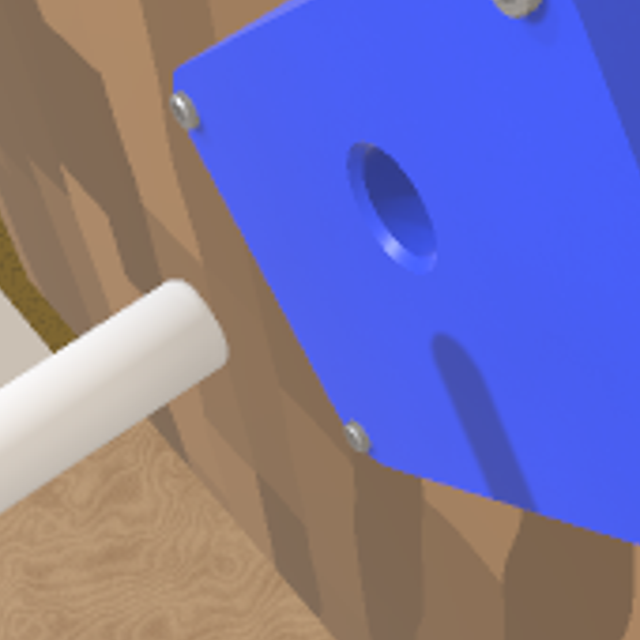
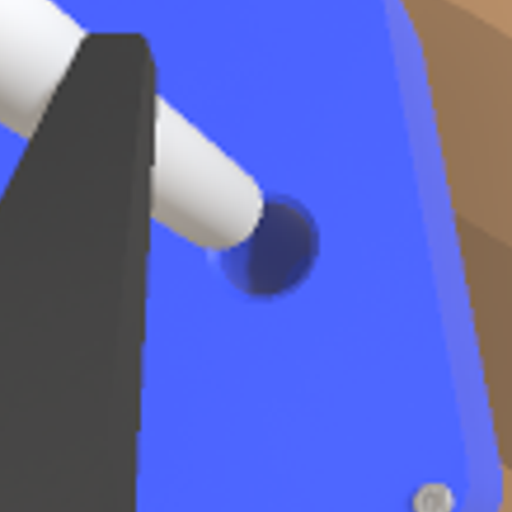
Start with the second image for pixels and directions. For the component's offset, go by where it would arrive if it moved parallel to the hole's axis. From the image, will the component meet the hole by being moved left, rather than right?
Yes

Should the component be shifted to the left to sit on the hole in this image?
Yes

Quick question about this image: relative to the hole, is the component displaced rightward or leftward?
It's displaced rightward.
